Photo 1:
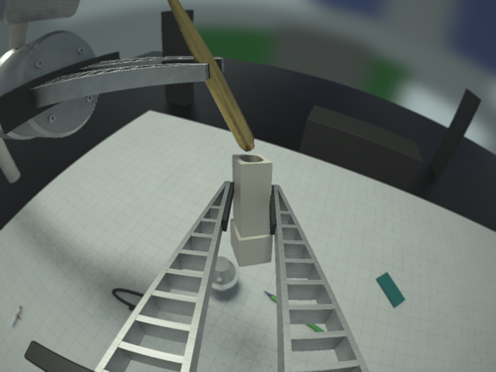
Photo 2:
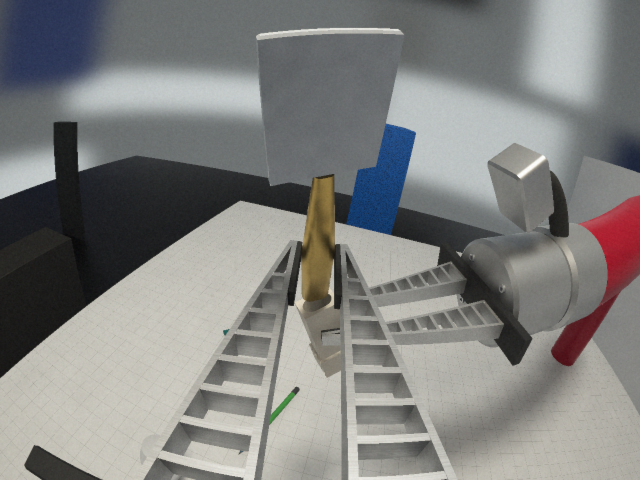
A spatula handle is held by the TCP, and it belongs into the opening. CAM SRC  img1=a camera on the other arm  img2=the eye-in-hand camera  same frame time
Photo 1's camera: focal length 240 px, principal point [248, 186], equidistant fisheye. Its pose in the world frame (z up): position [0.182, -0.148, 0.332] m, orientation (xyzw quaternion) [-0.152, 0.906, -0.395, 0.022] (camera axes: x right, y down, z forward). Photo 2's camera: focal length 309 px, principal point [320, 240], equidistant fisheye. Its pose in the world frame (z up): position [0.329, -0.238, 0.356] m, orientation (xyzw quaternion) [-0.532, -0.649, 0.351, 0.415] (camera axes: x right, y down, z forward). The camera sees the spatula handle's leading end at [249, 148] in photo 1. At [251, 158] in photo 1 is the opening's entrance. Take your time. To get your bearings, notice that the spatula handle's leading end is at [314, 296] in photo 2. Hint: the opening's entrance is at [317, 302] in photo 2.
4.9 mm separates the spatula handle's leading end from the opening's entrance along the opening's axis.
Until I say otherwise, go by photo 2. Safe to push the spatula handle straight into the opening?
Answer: No. Tilt the spatula handle's tail end 9.0° left and 26.0° away from the camera, pivoting on its leading end. Turn it 9.9° counterclockwise, as seen from its tail end. Then slide it straight in.
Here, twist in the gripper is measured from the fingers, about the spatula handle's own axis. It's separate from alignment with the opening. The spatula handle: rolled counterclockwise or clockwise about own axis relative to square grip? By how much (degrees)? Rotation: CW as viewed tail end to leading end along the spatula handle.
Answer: 20.9° counterclockwise
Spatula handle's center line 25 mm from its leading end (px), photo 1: [225, 99]
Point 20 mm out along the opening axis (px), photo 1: [251, 115]
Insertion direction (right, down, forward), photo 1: [-0.01, 0.94, 0.34]
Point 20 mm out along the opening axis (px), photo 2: [307, 272]
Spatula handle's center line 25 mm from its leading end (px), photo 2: [316, 272]
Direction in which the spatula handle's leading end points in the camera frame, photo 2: [-0.04, 0.56, 0.83]
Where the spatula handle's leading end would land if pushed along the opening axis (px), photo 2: [317, 303]
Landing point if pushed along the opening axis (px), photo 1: [249, 158]
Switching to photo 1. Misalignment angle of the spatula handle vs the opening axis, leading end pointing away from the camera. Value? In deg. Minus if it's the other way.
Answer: 11.3
